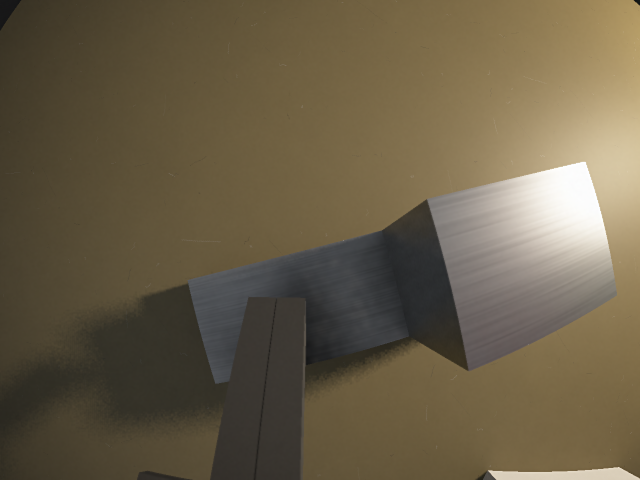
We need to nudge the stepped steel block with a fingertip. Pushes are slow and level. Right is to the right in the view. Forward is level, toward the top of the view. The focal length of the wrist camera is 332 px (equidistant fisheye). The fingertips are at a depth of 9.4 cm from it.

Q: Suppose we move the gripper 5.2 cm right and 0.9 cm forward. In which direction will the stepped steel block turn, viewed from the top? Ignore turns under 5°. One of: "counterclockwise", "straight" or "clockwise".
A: straight

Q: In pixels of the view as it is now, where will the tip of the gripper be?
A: (451, 279)

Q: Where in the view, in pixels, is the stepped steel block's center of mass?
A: (440, 273)

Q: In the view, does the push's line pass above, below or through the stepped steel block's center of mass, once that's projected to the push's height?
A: Through it

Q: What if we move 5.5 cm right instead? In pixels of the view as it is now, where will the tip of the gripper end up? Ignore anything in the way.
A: (458, 309)

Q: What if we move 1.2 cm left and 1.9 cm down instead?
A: (251, 307)

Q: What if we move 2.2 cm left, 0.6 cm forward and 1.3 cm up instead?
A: (191, 295)
